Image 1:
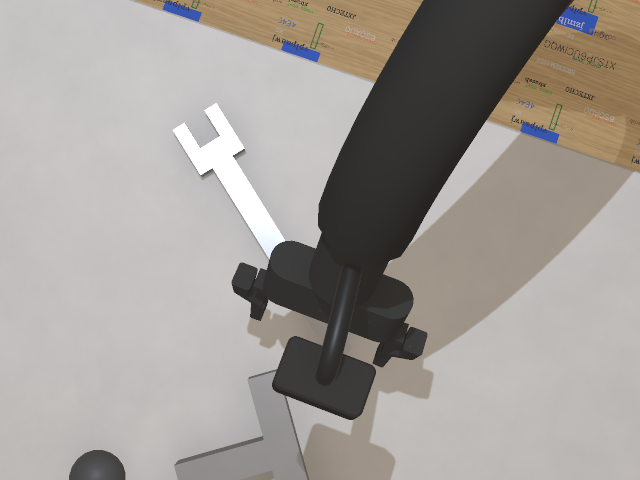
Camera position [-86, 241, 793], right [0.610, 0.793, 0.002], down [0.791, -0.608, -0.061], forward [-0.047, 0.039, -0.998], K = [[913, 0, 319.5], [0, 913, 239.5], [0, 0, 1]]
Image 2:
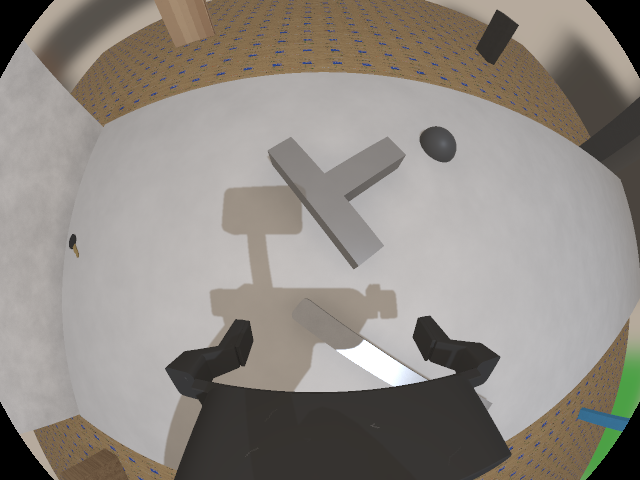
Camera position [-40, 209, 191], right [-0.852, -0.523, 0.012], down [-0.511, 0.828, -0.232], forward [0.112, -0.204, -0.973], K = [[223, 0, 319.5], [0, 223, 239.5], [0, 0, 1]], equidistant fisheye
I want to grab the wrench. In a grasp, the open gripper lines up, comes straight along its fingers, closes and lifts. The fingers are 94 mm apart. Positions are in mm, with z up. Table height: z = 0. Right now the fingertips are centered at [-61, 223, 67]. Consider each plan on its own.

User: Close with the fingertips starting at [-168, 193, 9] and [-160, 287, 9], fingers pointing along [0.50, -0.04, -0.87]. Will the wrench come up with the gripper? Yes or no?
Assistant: Yes

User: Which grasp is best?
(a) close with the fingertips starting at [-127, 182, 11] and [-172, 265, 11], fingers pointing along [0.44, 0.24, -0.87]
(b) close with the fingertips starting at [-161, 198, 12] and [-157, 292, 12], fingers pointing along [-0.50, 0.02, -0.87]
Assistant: (b)

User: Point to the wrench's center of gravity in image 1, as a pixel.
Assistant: [261, 224]
